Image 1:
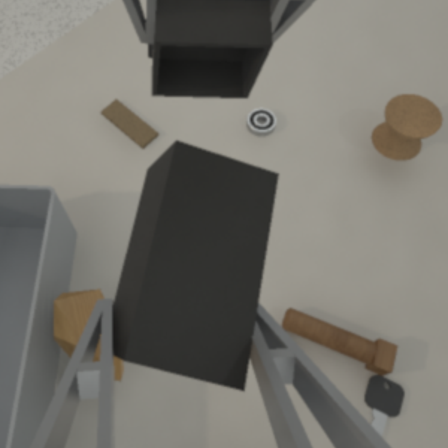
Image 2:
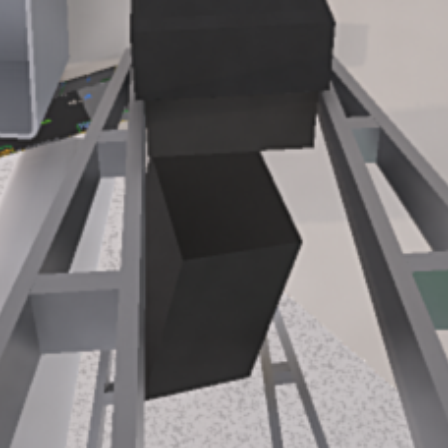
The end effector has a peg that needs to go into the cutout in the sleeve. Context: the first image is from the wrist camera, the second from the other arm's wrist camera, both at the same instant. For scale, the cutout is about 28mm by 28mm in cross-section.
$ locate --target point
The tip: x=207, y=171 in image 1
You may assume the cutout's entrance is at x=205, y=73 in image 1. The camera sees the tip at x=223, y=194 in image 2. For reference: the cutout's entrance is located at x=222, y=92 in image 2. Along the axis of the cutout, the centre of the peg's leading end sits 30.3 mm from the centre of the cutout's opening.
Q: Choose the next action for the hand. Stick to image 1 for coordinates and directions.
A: Tilt the peg's tail end 12° right, pivoting on its tip. Roll it 14° counterclockwise, as seen from its tail end. Then guide it straight in.

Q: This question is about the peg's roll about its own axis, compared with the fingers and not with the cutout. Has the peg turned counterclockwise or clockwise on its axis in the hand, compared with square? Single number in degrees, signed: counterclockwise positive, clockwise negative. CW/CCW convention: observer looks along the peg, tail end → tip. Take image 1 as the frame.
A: -14

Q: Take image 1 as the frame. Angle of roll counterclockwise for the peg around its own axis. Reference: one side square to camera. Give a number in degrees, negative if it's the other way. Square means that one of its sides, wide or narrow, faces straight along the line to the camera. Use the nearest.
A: -18
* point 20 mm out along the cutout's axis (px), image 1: x=207, y=136
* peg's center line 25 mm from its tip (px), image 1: x=189, y=260
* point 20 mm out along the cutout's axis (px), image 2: x=222, y=161
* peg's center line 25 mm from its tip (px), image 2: x=201, y=264
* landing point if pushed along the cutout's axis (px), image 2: x=222, y=92
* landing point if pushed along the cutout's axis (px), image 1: x=205, y=73
